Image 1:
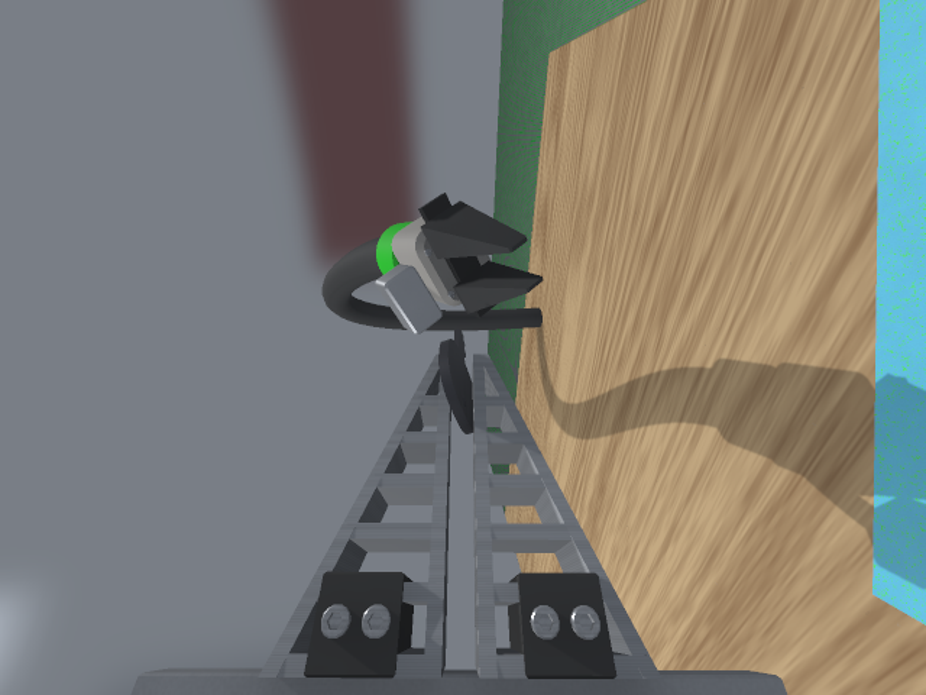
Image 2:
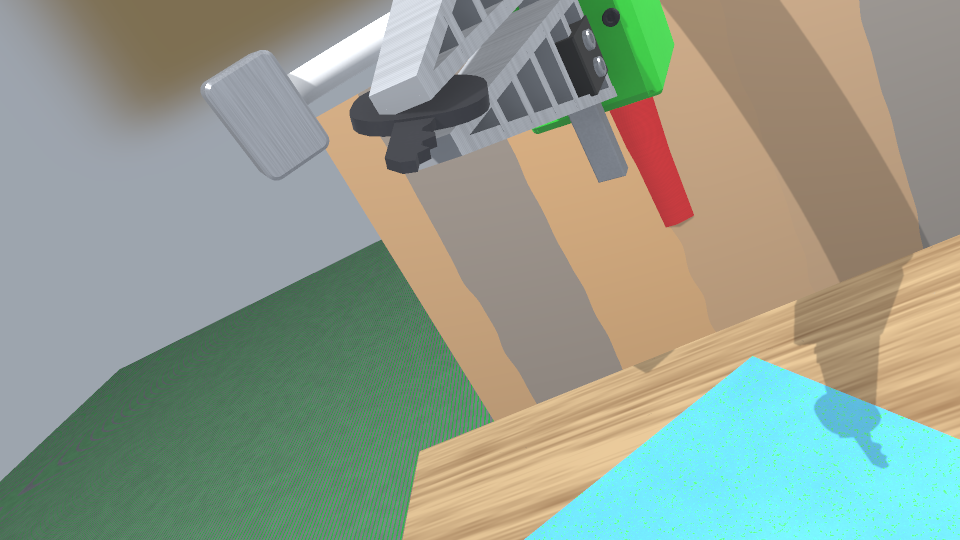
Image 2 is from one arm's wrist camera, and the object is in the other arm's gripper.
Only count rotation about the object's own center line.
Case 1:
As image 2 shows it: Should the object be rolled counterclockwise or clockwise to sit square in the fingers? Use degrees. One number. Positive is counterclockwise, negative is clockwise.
20
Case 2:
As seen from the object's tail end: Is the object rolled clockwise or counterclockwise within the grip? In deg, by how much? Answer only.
20° counterclockwise
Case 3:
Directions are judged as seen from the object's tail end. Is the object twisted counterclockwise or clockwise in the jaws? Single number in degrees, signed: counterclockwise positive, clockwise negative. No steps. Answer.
20
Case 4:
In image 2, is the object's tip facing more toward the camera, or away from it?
Toward
